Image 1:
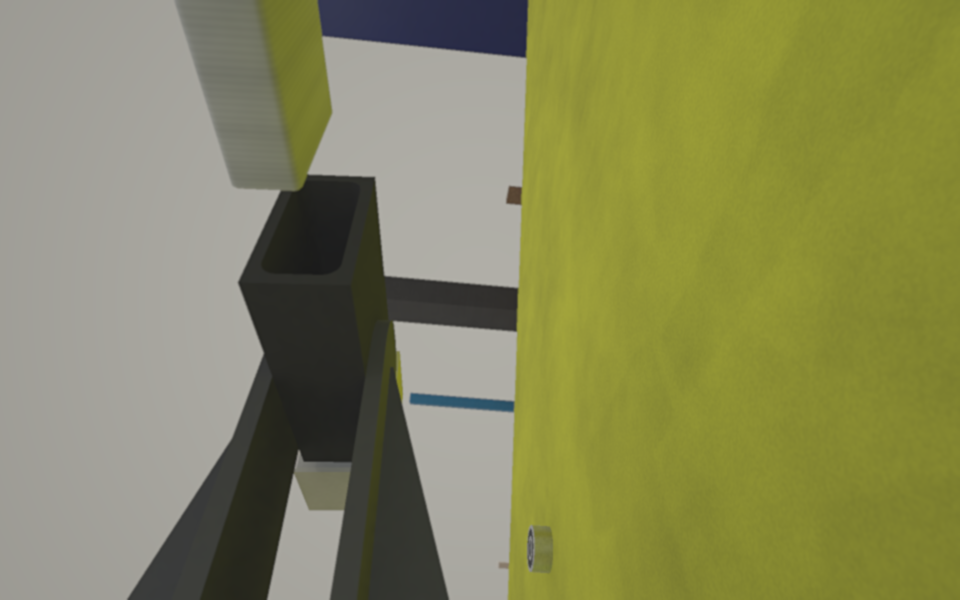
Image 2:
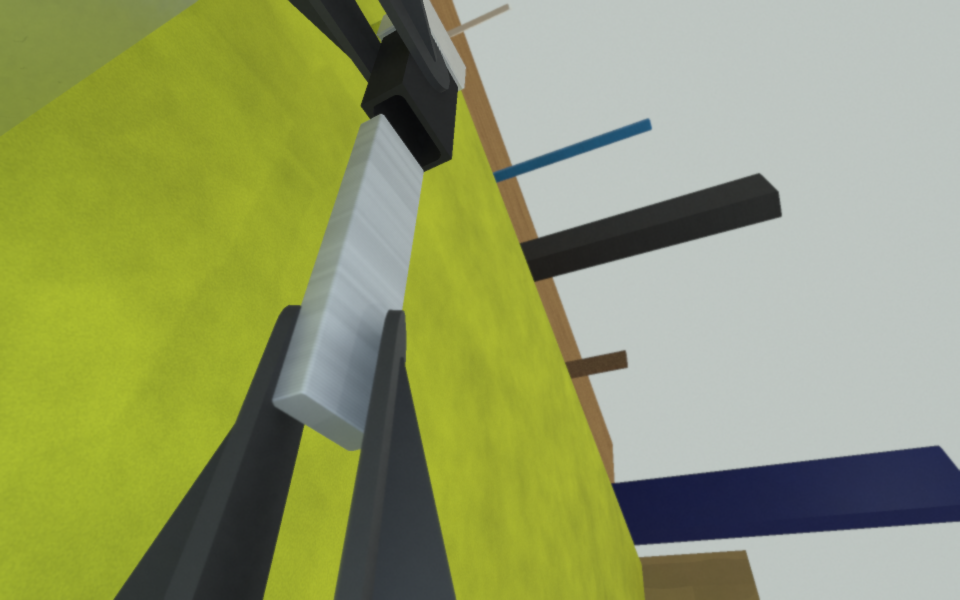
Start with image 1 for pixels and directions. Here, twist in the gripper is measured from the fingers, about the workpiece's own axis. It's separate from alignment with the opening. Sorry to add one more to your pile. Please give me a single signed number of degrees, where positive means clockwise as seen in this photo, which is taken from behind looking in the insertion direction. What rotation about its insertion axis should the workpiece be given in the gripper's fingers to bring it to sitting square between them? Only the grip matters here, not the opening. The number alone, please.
31.8
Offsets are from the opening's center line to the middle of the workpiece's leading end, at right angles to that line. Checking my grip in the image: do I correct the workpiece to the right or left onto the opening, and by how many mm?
Right, 1.3 mm
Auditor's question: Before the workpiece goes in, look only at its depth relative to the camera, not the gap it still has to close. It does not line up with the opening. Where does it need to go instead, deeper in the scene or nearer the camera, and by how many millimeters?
Deeper in the scene, 3.8 mm
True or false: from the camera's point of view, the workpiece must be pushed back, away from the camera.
True
